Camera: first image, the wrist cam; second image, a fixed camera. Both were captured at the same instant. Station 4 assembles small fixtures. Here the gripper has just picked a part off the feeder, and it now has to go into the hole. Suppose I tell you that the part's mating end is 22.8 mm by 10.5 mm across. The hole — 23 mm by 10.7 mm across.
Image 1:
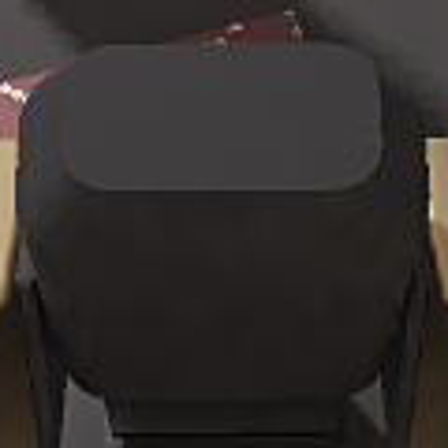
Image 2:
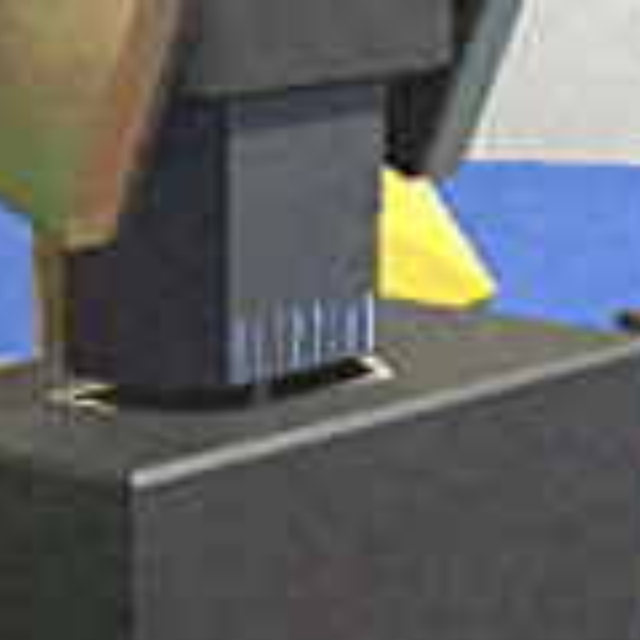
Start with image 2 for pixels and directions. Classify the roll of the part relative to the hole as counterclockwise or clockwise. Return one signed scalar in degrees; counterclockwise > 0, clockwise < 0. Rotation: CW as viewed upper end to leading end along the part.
0
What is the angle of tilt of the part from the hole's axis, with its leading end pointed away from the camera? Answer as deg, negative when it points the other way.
0
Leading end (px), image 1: (224, 383)
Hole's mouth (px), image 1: (224, 388)
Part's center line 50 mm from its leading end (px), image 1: (221, 146)
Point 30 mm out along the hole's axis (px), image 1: (223, 270)
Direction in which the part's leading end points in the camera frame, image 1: [0.00, 0.39, 0.92]
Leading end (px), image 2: (240, 361)
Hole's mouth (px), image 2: (240, 381)
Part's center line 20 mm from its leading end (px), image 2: (242, 32)
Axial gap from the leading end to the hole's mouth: 1.3 mm
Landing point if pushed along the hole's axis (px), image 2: (240, 381)
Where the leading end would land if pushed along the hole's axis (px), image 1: (224, 387)
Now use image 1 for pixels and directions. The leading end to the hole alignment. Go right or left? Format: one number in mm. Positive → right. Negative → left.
0.0
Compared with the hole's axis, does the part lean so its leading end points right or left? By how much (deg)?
0°
